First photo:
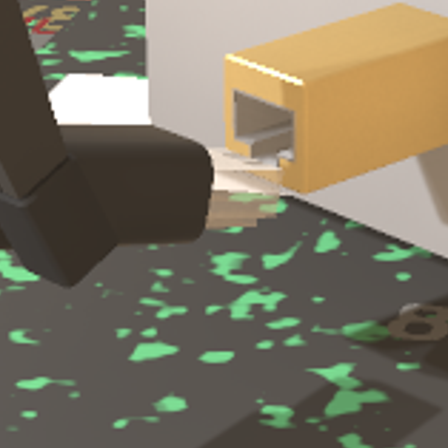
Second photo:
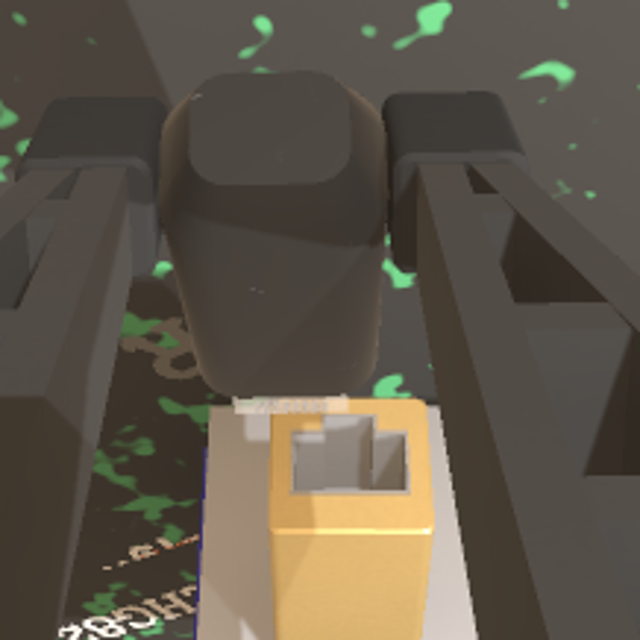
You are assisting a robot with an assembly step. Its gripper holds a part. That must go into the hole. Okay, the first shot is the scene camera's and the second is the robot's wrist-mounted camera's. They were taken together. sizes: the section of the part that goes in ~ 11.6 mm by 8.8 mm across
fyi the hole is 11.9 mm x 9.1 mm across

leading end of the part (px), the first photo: [251, 182]
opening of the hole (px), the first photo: [263, 125]
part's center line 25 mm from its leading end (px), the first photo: [112, 184]
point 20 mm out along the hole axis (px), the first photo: [152, 161]
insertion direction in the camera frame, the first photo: [0.72, -0.32, 0.62]
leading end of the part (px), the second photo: [291, 383]
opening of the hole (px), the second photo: [349, 461]
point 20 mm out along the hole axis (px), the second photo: [352, 351]
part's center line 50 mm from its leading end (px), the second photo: [272, 157]
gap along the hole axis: 7.9 mm
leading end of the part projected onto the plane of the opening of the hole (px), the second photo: [292, 424]
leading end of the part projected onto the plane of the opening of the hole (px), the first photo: [294, 168]
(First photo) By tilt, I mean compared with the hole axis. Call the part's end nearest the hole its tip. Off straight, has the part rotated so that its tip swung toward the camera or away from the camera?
Away from the camera
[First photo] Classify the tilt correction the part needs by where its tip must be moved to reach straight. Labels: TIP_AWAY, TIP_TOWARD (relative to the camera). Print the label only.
TIP_TOWARD
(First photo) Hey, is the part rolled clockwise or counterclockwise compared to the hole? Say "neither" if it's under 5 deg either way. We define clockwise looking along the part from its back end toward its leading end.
neither
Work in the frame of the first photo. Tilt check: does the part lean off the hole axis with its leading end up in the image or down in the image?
down
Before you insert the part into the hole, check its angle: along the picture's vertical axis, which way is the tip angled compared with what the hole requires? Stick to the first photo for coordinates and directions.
Down
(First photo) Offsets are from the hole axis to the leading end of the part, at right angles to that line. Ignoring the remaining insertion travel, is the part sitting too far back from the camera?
No.
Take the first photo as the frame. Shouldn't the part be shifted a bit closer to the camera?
No
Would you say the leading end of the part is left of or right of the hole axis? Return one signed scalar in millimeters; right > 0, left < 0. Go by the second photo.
-6.2
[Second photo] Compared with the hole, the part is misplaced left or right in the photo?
Left
